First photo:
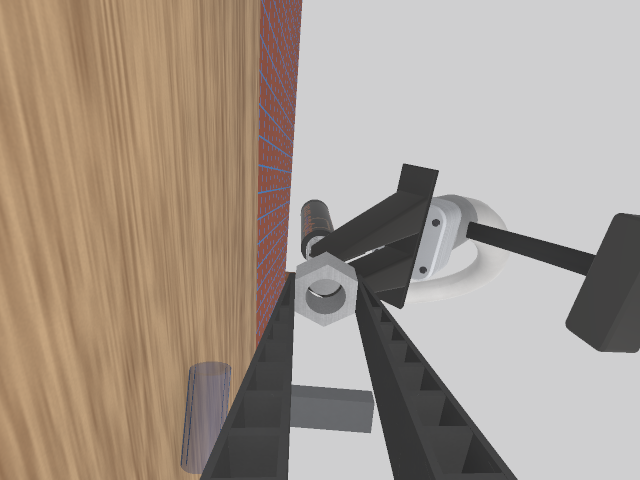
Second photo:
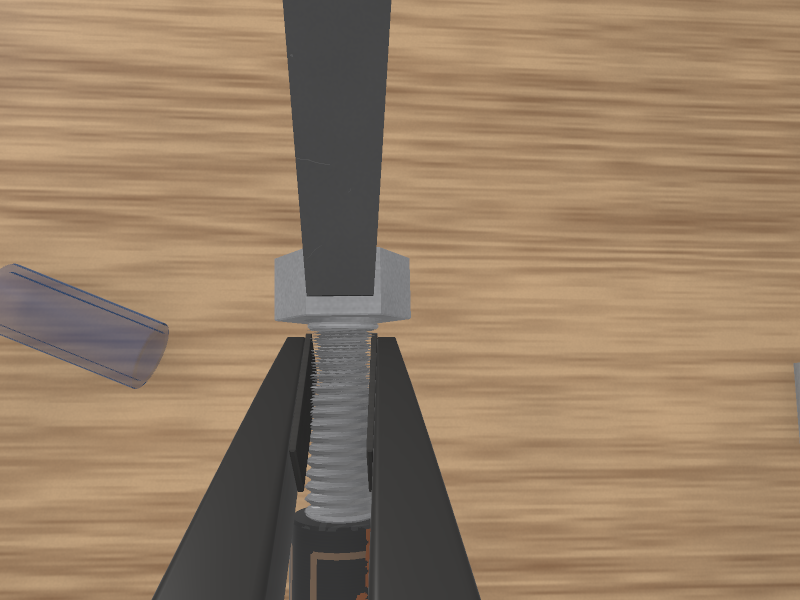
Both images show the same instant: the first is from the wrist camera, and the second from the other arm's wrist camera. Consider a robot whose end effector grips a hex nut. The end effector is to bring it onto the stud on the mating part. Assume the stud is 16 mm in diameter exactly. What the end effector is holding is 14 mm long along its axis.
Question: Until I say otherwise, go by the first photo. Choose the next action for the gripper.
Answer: Swing the hex nut's back end 2° right, pivoting on its leading end. Then guide it straight on.
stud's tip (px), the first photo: (324,280)
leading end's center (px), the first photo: (324,281)
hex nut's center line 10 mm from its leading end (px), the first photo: (325,292)
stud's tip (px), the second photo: (343,323)
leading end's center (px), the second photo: (343,320)
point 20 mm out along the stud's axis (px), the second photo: (343,232)
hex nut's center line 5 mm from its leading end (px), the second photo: (343,297)
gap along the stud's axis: 0.7 mm
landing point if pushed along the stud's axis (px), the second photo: (343,323)
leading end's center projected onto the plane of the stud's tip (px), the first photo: (324,280)
